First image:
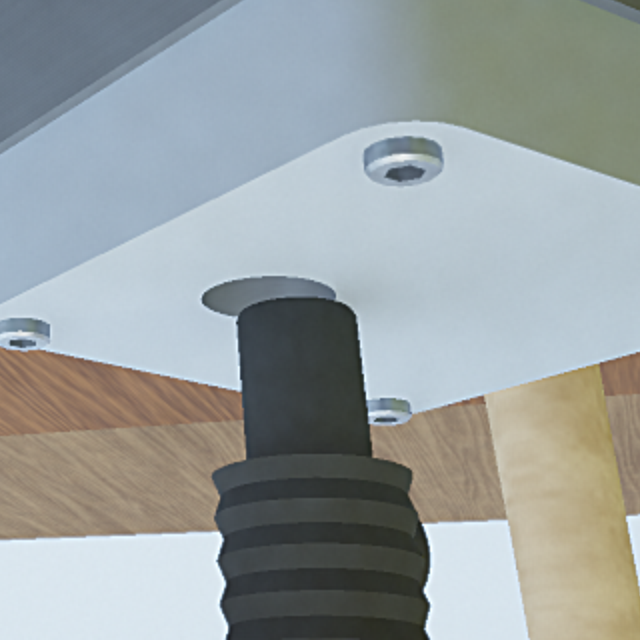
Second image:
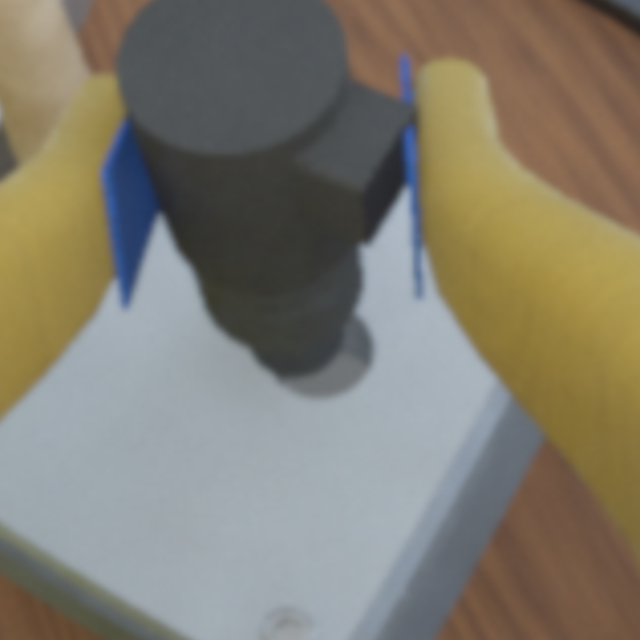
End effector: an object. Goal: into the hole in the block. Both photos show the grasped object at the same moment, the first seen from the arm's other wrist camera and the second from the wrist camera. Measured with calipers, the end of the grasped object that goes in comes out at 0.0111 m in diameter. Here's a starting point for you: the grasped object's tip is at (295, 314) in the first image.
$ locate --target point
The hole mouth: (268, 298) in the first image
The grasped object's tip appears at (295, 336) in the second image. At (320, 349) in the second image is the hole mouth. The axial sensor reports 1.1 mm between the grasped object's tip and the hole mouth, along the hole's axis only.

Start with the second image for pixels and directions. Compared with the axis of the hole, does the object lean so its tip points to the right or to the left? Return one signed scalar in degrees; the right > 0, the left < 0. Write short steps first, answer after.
Tip at (295, 336)
50 mm back along its center line: (237, 87)
If it were straight, that would be at (237, 87)
The difference has a component of 0.0 px to the right
At about 11.81 px/mm, that's 0.0 / 11.81 = 0.0 mm
Its tail end leans asin(0.0 / 50) = 0° that way
So: 0
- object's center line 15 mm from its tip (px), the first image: (311, 482)
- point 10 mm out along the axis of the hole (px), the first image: (277, 407)
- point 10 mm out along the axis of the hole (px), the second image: (312, 312)
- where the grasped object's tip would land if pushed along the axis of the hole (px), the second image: (296, 340)
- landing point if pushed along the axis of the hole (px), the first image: (294, 303)
